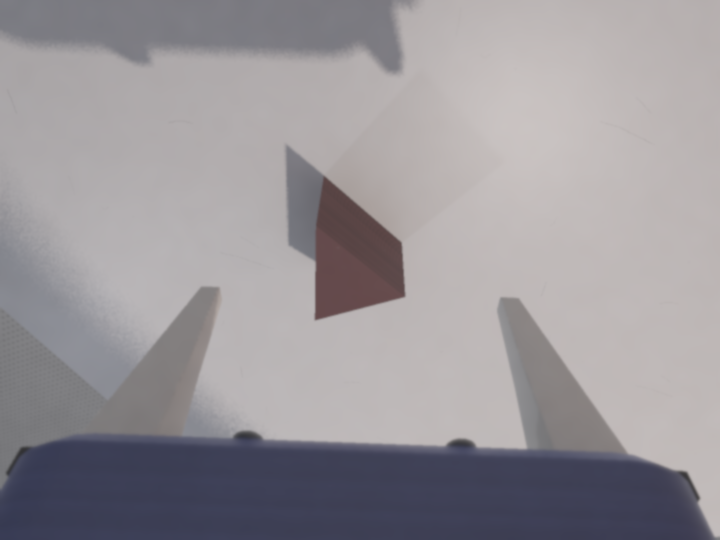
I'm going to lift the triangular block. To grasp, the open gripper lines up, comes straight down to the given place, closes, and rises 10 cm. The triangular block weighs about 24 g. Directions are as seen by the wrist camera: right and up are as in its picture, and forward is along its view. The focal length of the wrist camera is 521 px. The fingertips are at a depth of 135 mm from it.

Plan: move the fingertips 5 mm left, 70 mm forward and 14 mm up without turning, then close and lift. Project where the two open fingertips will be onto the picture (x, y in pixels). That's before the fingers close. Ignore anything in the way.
(257, 250) and (439, 256)

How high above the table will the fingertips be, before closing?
18 mm

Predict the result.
It's held firmly, and lifts cleanly.
